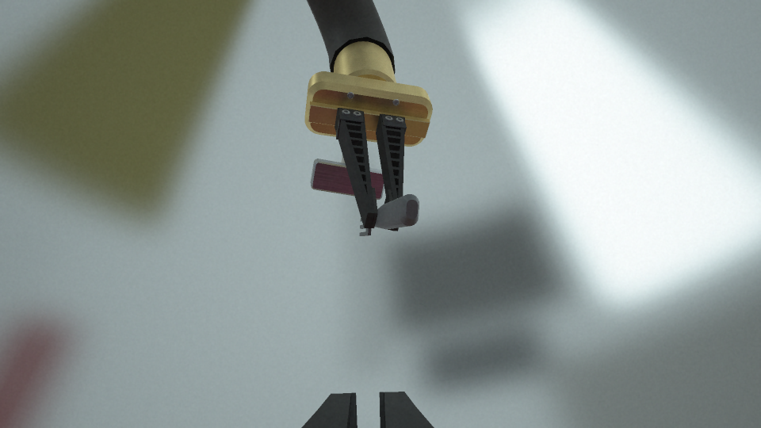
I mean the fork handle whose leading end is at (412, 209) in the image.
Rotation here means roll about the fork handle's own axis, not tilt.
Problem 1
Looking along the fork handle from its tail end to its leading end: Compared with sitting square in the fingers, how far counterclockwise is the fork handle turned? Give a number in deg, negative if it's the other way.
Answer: -1.2
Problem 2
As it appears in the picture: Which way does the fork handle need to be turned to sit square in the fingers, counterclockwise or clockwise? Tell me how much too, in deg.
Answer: 1.2° clockwise
